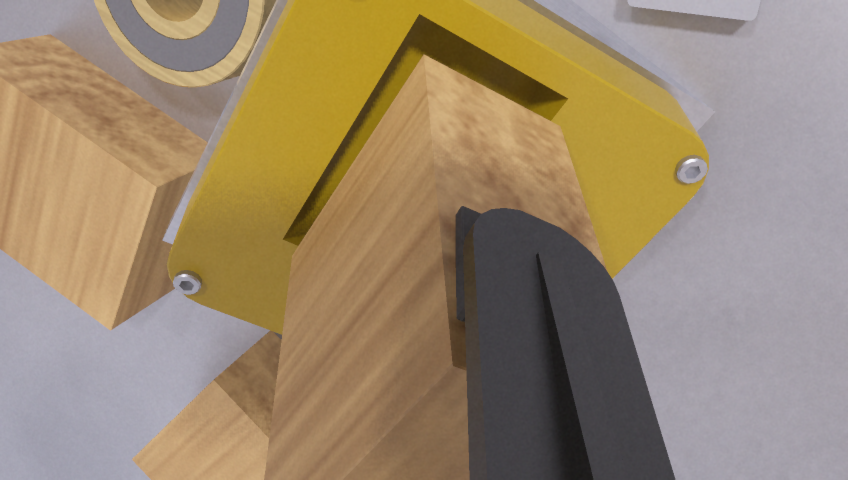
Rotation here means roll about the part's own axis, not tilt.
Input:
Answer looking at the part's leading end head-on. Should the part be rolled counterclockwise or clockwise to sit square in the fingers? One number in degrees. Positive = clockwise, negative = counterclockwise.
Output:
5
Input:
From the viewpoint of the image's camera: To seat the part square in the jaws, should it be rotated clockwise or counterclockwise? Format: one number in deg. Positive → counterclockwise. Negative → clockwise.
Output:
5
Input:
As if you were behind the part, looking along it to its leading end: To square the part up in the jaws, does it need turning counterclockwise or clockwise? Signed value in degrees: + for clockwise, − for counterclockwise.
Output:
-5
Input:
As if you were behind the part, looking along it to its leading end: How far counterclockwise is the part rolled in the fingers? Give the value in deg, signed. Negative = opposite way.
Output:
-5
